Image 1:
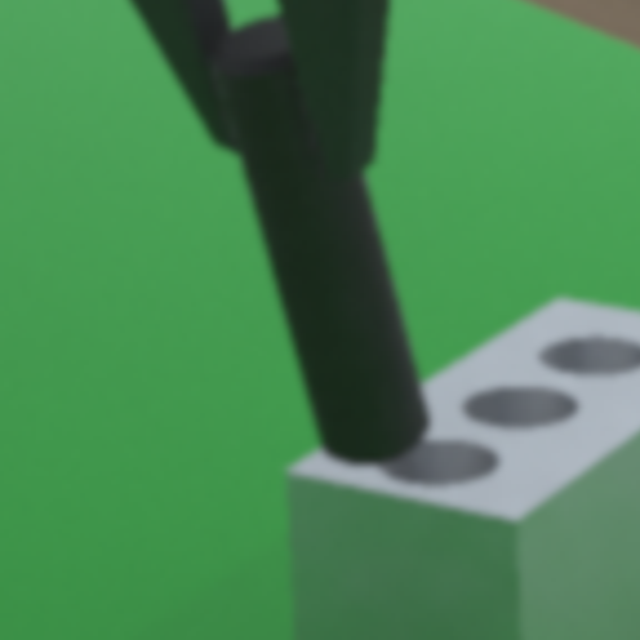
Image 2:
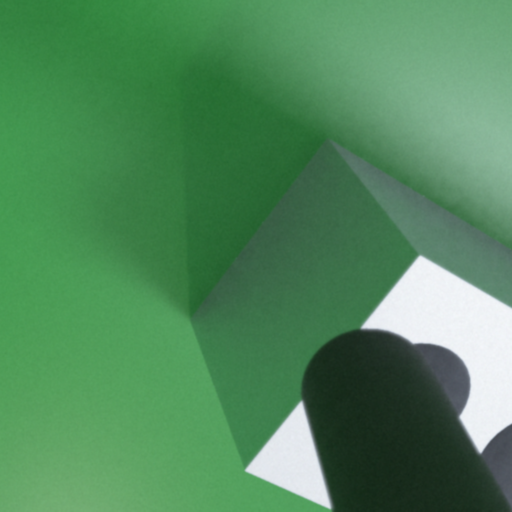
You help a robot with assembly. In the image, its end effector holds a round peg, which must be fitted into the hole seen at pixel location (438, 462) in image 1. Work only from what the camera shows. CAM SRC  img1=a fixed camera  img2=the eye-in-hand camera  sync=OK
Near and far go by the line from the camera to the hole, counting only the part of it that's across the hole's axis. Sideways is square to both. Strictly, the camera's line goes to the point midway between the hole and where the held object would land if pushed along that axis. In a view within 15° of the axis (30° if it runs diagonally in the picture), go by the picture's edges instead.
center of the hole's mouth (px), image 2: x=407, y=398
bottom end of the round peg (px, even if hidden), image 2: x=365, y=384
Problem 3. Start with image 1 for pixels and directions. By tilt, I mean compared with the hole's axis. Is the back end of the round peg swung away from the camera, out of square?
No
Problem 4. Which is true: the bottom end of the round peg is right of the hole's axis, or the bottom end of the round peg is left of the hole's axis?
left
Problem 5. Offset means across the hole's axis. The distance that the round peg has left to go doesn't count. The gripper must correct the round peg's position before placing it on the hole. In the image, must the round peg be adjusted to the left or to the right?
To the right
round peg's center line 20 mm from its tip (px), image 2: x=392, y=449
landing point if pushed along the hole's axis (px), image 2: x=345, y=349
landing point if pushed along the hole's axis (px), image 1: x=380, y=490
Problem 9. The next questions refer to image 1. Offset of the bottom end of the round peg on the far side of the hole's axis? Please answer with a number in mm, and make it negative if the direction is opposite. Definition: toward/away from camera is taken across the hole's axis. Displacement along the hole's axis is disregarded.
-12
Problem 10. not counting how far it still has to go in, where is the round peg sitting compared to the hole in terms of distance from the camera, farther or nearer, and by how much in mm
nearer, 12 mm
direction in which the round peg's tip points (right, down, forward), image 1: [0.25, 0.91, 0.34]
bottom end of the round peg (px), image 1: x=378, y=440
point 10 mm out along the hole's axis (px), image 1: x=436, y=408
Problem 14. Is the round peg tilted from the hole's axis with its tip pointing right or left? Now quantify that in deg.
11° right
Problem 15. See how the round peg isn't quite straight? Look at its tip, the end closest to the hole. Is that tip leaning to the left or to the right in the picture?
Right
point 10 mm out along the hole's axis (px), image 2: x=432, y=437
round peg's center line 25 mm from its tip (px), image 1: x=344, y=317
